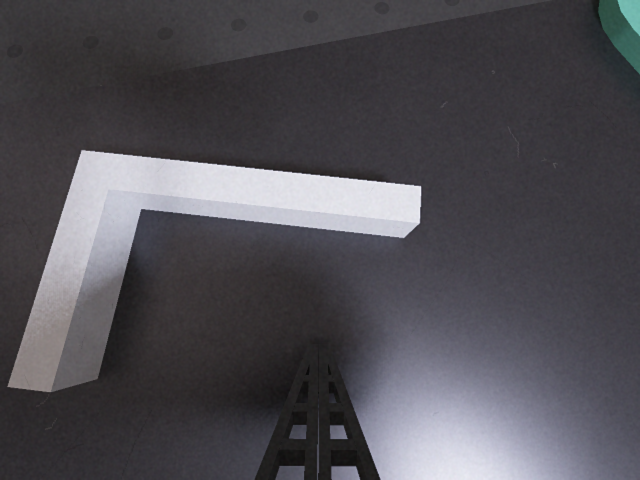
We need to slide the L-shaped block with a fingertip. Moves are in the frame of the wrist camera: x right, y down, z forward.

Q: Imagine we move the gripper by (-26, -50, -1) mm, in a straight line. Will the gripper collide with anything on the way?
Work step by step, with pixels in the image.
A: Path of the gripper's tip: (318, 348) to (252, 219)
Height above the table: 8 mm to 21 mm
Nothing is in the way.
Answer: No

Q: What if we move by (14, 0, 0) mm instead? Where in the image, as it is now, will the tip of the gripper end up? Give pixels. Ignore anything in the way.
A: (354, 348)

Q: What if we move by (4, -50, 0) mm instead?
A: (328, 219)
